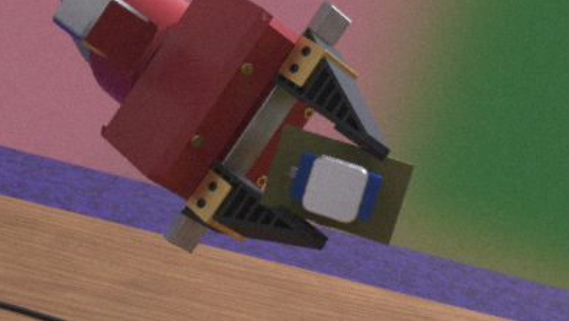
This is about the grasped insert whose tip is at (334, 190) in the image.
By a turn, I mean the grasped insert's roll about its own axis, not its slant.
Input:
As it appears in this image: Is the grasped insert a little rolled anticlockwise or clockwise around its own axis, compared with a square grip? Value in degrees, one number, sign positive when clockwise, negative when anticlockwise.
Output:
-17
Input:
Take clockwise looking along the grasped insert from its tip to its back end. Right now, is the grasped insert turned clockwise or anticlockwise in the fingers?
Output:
Anticlockwise
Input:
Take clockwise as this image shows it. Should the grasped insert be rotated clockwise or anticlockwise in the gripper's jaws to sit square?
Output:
Clockwise
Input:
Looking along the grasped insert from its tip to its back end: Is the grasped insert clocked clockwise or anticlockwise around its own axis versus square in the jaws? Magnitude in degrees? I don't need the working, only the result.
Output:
17° anticlockwise
